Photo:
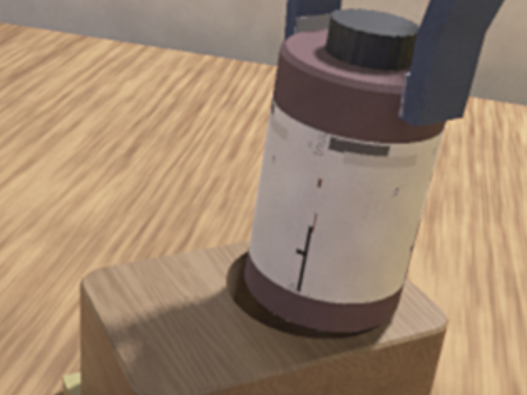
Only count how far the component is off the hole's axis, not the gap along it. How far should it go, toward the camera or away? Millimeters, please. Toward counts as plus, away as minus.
-6 mm
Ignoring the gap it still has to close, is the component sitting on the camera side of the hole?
Yes
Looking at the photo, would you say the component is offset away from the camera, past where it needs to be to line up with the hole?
No
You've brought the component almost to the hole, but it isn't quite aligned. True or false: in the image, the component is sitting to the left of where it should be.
False
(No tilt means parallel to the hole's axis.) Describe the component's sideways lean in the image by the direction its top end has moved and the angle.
Right, 2°
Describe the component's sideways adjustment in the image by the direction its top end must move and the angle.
Left, 2°
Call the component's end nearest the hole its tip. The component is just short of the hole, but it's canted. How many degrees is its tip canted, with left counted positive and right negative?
+2°
